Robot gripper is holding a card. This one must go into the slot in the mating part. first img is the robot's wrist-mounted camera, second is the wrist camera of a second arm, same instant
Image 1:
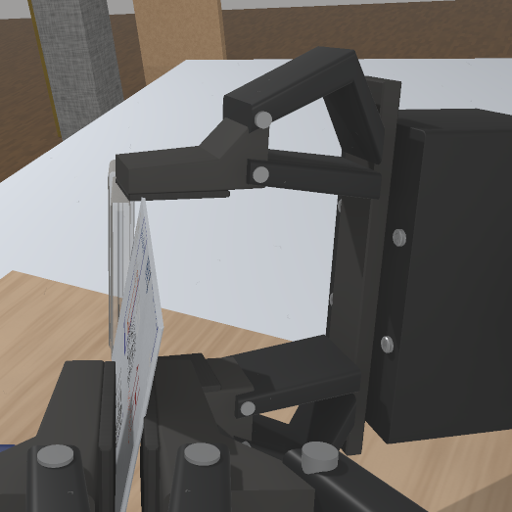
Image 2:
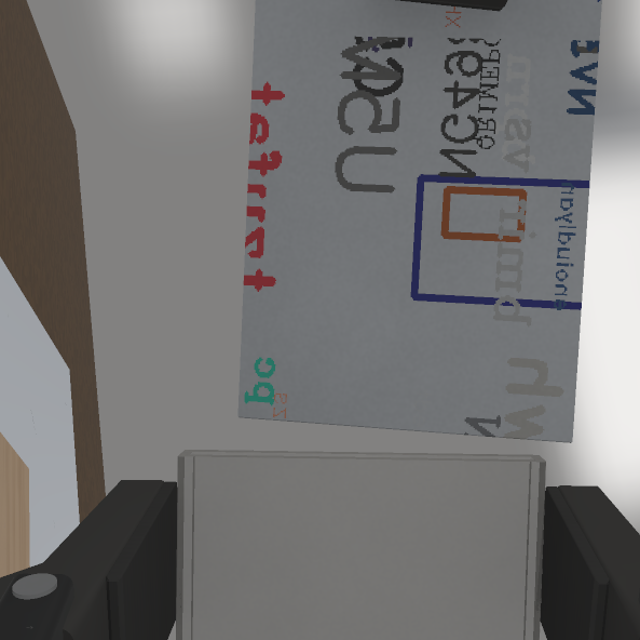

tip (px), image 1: (125, 293)
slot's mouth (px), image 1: (120, 307)
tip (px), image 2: (401, 429)
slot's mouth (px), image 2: (364, 455)
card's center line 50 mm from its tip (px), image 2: (418, 113)
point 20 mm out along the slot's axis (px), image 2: (367, 332)
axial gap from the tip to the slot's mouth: 0.5 cm
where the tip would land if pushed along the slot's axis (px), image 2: (400, 458)
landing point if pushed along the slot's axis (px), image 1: (125, 287)
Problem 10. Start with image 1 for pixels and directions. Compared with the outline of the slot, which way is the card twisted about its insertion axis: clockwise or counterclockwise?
It's twisted clockwise.
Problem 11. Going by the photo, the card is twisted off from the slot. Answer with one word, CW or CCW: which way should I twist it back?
CCW
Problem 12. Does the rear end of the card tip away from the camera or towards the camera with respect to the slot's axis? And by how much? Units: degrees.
towards, 2°
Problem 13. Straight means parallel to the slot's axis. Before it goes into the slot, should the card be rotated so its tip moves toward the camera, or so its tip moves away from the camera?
It should be rotated so its tip moves toward the camera.
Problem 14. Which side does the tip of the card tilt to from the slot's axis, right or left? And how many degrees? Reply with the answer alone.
0°
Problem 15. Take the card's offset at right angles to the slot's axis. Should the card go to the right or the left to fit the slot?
It should go to the left.
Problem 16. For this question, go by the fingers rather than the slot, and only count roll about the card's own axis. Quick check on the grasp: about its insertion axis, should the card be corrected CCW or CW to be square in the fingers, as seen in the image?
CCW
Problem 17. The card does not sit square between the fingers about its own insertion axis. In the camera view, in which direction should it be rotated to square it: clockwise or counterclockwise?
Counterclockwise
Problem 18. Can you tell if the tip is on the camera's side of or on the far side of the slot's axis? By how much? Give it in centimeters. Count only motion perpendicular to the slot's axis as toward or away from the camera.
camera's side, 0.6 cm
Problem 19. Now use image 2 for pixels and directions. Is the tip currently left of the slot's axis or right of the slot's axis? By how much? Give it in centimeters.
right, 0.6 cm
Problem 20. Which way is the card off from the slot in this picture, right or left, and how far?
Right, 6 mm
